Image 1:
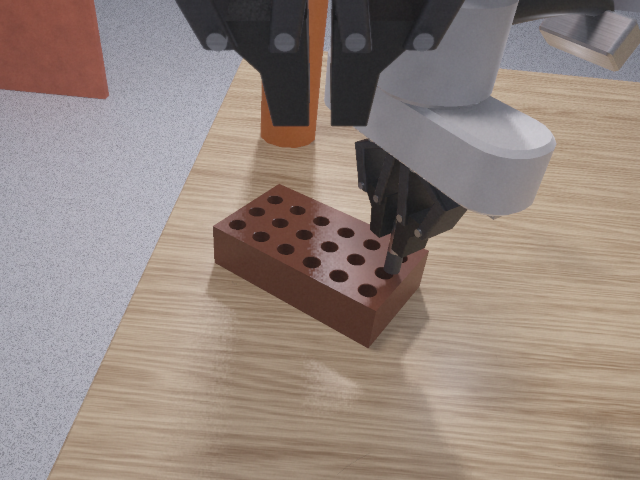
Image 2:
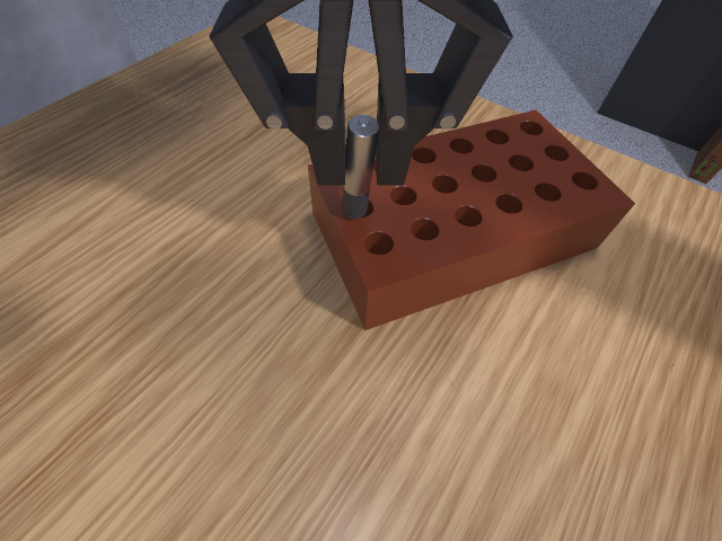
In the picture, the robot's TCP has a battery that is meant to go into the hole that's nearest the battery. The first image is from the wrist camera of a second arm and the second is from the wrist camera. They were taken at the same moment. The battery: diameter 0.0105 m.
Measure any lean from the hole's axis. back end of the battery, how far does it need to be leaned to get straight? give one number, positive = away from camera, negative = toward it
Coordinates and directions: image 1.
-6°
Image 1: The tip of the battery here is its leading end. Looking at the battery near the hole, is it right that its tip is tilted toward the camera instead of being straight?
Yes
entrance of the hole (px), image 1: (383, 273)
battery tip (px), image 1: (391, 270)
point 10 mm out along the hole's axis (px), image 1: (386, 261)
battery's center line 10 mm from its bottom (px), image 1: (394, 257)
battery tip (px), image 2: (354, 209)
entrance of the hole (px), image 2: (359, 207)
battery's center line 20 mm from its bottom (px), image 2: (357, 176)
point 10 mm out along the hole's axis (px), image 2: (360, 190)
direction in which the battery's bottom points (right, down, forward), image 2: [-0.08, 0.49, 0.87]
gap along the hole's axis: 3 mm
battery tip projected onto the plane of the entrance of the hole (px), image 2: (354, 213)
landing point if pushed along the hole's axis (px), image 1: (390, 273)
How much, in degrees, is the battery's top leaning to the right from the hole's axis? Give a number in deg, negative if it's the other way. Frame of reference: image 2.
+3
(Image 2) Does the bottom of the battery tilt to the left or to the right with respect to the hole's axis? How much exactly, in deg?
left, 3°
